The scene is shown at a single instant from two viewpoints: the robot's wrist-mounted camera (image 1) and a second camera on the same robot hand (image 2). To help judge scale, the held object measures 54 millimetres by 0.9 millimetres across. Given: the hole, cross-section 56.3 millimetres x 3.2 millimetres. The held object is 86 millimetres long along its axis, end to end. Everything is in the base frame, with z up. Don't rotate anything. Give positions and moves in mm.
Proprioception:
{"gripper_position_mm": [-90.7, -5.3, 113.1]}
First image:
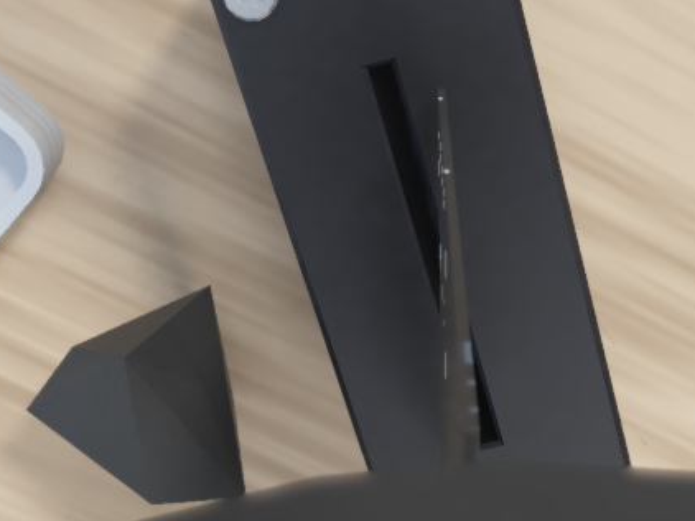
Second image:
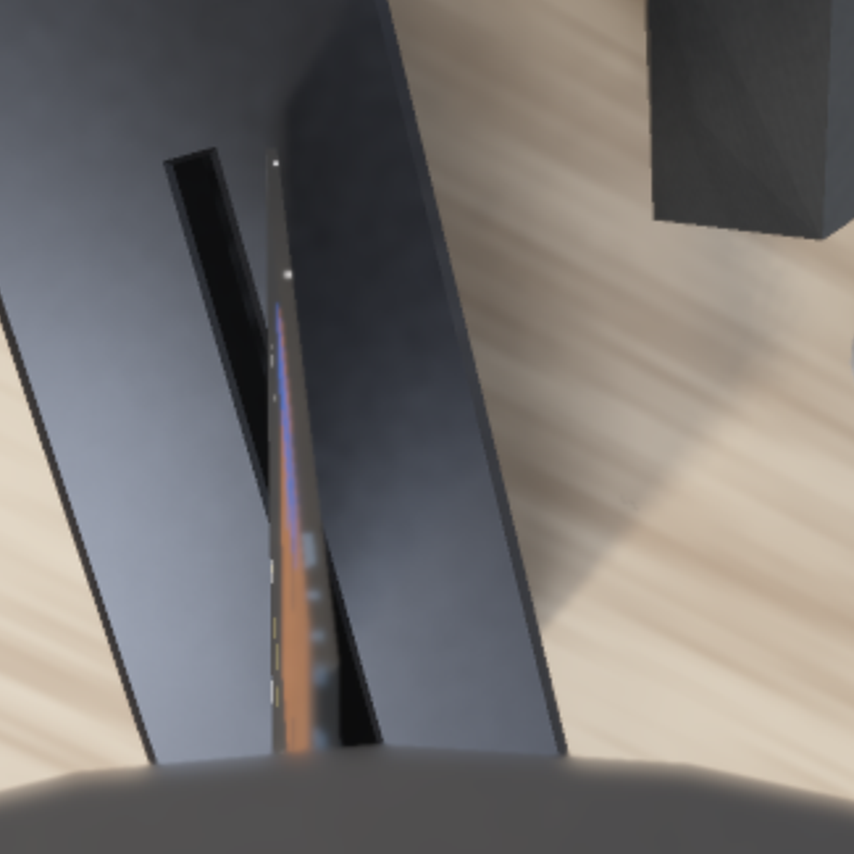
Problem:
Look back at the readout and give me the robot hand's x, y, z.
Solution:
[-90.7, -5.3, 113.1]
